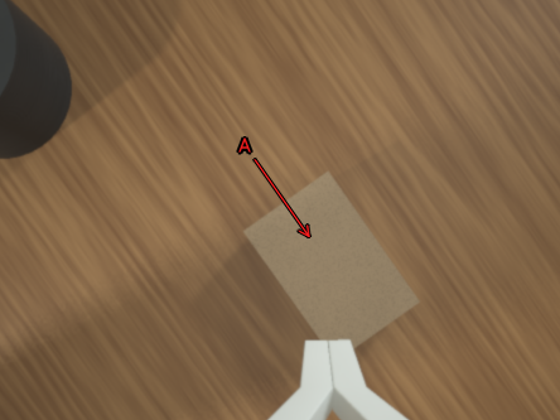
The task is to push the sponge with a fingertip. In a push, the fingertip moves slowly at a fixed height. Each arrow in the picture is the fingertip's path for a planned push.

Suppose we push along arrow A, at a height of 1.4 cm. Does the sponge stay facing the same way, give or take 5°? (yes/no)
yes

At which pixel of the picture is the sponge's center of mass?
(330, 266)

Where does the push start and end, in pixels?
From (254, 159) to (308, 236)
